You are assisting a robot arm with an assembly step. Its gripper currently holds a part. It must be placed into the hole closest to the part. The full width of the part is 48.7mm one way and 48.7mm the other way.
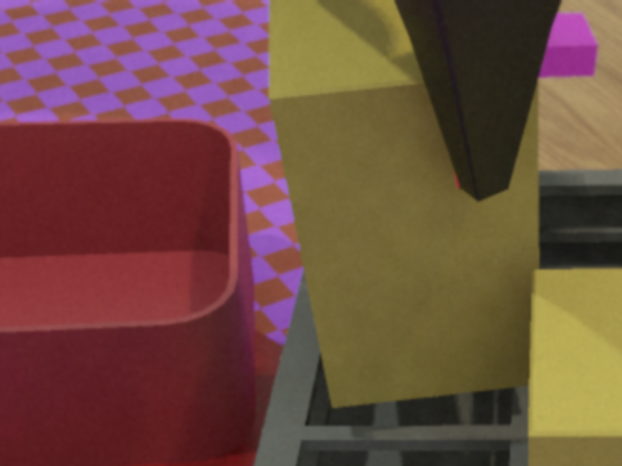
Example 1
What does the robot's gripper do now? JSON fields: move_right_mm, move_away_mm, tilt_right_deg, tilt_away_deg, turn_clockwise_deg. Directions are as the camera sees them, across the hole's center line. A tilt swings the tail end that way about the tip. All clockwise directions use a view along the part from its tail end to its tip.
{"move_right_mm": -3.7, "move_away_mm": 1.8, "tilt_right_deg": 0, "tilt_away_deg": 3, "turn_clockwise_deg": 9}

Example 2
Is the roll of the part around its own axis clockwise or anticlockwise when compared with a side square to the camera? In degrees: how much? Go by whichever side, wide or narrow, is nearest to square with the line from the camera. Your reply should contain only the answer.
1.0° anticlockwise

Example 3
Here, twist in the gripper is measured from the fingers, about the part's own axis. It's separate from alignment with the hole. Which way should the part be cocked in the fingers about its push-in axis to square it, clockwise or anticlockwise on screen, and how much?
anticlockwise, 25.6°

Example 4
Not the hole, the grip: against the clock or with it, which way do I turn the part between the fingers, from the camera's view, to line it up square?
against

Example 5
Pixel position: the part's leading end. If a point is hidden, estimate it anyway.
[427, 329]

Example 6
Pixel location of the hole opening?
[415, 358]

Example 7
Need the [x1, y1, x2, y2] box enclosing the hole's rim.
[304, 297, 516, 425]

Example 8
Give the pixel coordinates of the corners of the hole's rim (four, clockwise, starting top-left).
[331, 299], [516, 297], [511, 425], [304, 425]

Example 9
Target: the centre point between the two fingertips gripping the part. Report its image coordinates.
[399, 124]

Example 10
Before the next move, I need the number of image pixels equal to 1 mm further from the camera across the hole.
2.5

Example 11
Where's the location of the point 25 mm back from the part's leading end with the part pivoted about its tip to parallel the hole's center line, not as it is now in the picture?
[418, 242]

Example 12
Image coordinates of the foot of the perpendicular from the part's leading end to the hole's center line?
[412, 326]

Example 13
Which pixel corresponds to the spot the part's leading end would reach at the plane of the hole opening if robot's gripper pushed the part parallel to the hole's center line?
[430, 361]
